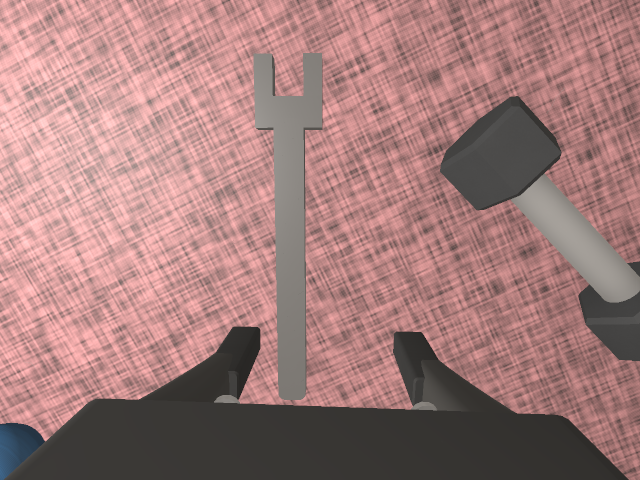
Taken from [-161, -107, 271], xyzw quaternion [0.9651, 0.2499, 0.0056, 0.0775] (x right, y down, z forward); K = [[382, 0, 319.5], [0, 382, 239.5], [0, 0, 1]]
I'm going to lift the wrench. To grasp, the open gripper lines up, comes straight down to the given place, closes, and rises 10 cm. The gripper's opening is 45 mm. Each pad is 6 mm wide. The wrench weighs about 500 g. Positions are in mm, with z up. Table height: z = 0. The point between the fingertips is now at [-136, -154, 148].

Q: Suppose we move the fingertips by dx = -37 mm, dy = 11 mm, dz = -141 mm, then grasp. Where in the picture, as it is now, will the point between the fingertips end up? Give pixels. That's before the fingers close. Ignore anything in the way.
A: [290, 219]

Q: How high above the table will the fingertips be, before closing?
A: 7 mm

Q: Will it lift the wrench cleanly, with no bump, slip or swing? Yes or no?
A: Yes
